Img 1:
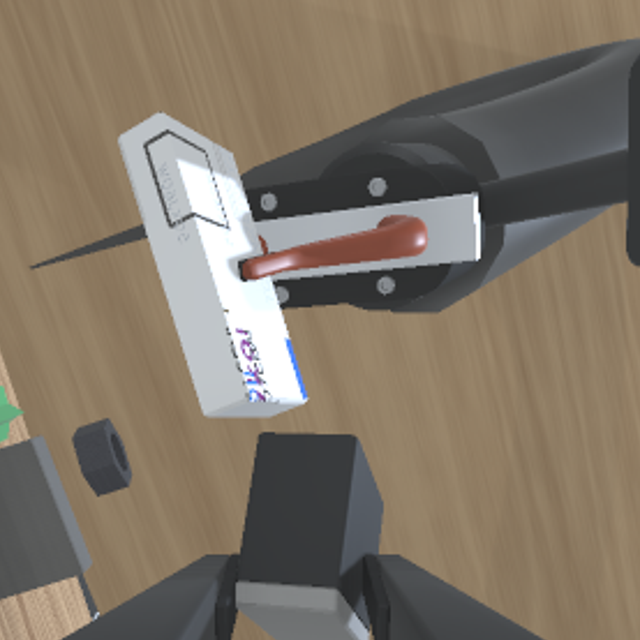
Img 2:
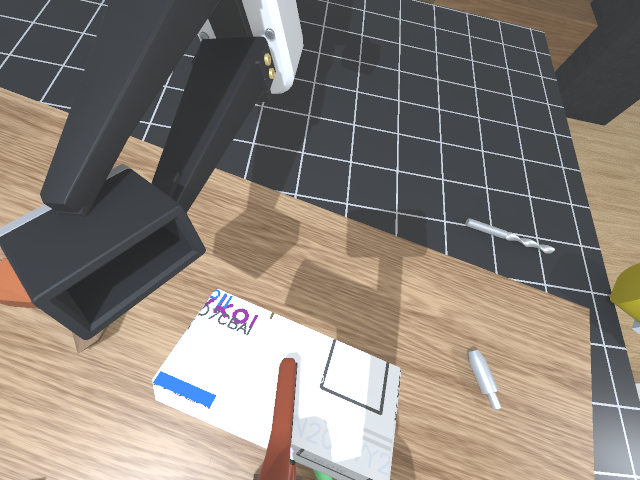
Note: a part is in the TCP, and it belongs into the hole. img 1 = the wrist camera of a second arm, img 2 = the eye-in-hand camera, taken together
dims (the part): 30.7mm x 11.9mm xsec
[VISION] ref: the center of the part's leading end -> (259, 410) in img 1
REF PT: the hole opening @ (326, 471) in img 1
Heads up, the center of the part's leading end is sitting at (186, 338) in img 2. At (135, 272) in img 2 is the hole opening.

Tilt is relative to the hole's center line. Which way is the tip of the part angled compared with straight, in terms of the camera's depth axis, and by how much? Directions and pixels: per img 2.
Toward the camera, 22°
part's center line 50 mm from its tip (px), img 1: (193, 196)
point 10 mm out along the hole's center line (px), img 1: (332, 429)
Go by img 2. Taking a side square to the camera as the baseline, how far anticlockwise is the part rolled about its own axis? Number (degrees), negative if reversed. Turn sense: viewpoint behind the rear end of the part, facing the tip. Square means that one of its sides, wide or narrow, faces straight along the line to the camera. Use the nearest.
-23
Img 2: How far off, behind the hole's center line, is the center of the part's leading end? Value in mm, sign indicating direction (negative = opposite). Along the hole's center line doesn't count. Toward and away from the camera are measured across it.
17.8
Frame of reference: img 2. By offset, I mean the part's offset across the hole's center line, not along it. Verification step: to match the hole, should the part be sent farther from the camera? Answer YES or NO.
NO
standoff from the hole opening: 14.9 mm
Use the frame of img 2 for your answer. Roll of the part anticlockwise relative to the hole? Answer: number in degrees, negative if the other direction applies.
-13
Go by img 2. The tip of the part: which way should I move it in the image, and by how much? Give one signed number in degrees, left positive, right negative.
-21°
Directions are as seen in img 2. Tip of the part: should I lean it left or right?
Right.
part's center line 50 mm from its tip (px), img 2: (347, 409)
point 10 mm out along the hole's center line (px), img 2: (153, 291)
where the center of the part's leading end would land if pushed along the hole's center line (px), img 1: (250, 470)
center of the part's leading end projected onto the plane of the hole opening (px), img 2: (160, 310)
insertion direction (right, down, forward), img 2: [-0.74, -0.44, 0.50]
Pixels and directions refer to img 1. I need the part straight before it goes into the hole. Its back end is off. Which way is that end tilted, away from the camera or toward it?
Toward the camera.
